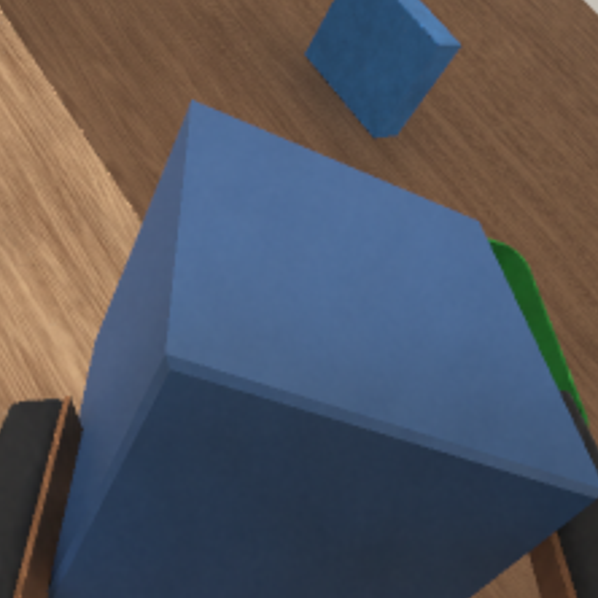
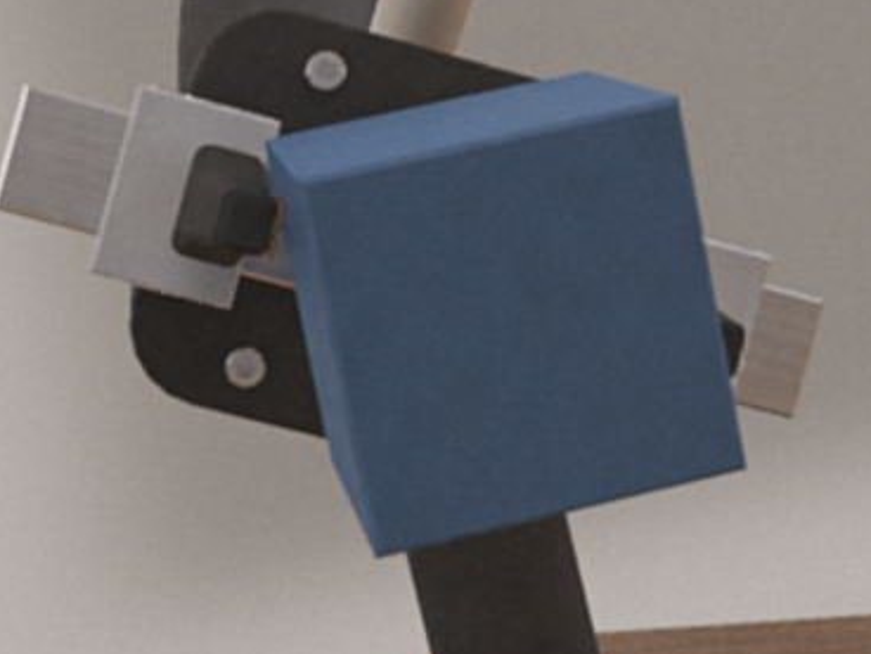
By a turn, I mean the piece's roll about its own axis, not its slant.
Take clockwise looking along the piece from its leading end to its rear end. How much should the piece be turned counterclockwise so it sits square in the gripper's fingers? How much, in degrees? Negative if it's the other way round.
-27.3
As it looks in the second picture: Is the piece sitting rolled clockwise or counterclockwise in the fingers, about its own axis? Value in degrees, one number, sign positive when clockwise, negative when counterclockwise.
-27.3
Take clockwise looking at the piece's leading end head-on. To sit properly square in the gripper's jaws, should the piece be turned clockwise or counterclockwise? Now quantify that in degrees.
27.3° clockwise
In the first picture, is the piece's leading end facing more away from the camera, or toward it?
away
